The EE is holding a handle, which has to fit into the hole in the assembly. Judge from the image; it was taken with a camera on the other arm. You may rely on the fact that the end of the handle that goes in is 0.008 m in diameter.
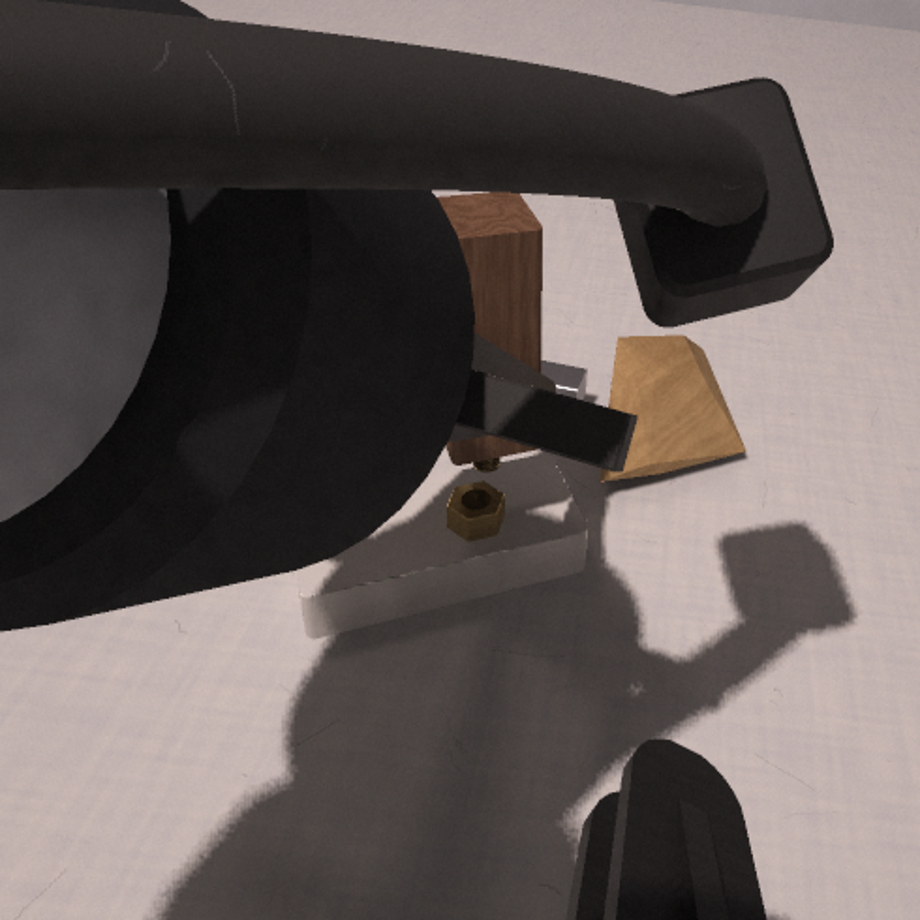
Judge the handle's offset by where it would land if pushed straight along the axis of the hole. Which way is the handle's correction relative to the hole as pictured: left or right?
Left
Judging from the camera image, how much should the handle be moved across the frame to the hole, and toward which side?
3.0 mm toward the left
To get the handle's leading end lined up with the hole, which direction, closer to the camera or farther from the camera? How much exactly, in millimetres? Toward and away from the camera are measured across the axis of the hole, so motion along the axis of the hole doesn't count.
5.5 mm closer
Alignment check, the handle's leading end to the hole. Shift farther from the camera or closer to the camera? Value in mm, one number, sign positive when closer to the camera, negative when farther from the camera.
5.5
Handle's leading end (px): [486, 464]
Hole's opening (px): [476, 499]
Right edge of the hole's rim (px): [491, 498]
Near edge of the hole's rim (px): [476, 509]
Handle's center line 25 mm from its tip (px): [486, 393]
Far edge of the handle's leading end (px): [486, 455]
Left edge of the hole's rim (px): [460, 499]
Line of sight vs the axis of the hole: 47 degrees
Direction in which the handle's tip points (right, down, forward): [-0.09, 0.82, 0.56]
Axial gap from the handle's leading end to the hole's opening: 8.3 mm
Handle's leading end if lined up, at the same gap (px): [476, 477]
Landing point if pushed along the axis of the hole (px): [486, 485]
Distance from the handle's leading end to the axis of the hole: 6.2 mm
